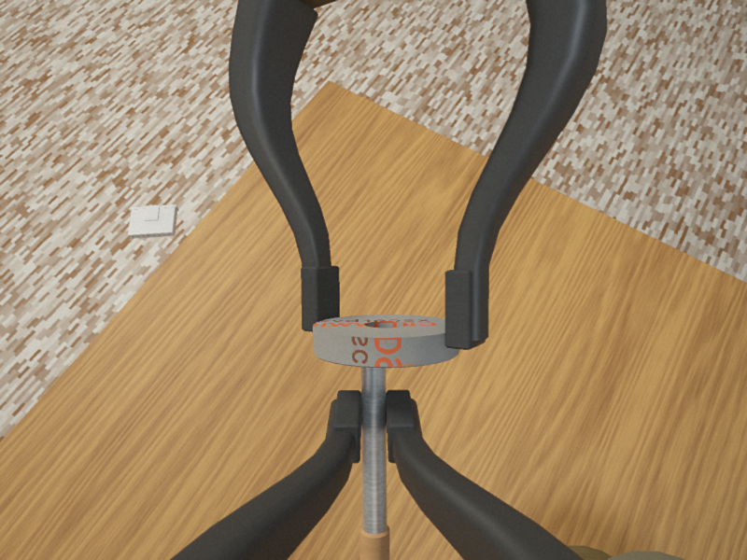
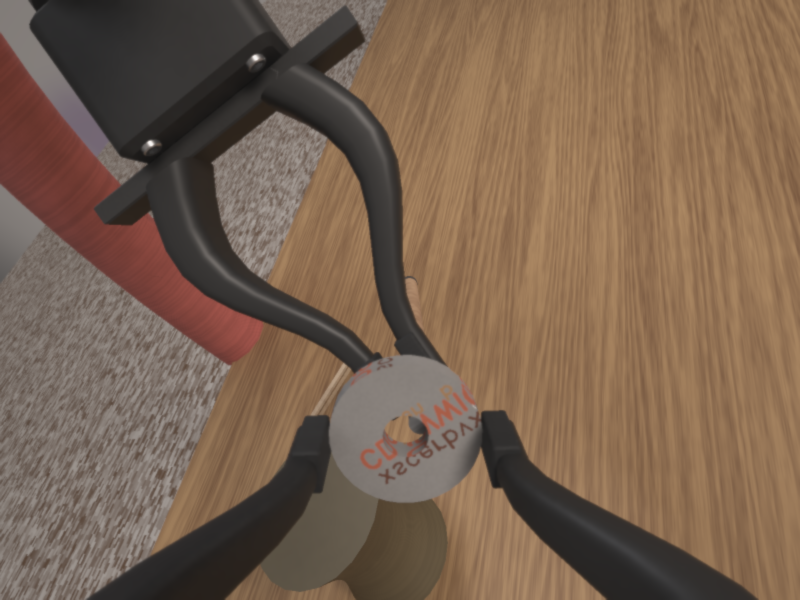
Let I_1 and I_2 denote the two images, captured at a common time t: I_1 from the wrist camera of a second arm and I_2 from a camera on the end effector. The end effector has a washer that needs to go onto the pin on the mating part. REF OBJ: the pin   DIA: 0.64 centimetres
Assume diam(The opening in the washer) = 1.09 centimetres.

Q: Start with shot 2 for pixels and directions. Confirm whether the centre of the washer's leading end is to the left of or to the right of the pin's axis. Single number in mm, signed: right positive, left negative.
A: -4.0
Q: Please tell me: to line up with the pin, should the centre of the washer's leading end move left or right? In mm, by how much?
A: Right, 4.0 mm
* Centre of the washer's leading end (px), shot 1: (386, 350)
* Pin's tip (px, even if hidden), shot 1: (373, 349)
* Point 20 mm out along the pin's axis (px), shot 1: (372, 270)
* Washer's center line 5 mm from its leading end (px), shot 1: (386, 330)
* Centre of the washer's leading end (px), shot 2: (405, 422)
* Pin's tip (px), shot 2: (421, 422)
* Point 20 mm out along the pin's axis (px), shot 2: (425, 468)
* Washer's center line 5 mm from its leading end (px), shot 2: (405, 433)
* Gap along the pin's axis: 0.1 mm
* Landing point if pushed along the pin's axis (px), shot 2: (405, 422)
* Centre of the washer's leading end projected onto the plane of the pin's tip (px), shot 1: (386, 351)
